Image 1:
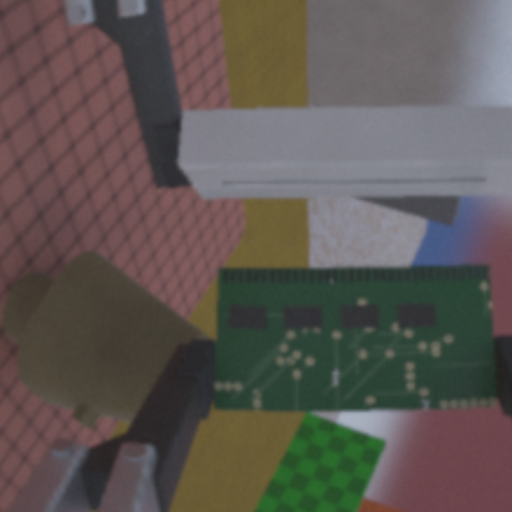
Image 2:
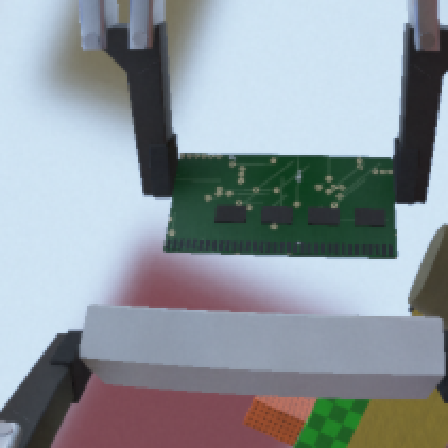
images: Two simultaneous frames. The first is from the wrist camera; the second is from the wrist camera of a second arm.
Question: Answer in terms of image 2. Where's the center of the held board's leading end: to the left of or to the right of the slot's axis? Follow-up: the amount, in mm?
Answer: 0 mm
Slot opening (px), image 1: [352, 182]
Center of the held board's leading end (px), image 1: [353, 267]
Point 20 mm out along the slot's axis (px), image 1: [353, 256]
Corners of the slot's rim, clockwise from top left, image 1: [220, 182], [485, 178], [483, 182], [222, 185]
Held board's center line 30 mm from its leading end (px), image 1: [355, 386]
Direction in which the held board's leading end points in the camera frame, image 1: [-0.01, -0.94, 0.33]
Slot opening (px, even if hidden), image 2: [275, 328]
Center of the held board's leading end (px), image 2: [279, 255]
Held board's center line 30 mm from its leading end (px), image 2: [284, 171]
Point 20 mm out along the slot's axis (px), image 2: [278, 263]
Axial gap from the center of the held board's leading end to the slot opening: 23 mm
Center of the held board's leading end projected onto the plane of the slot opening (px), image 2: [275, 328]
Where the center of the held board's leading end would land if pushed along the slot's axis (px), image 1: [352, 182]
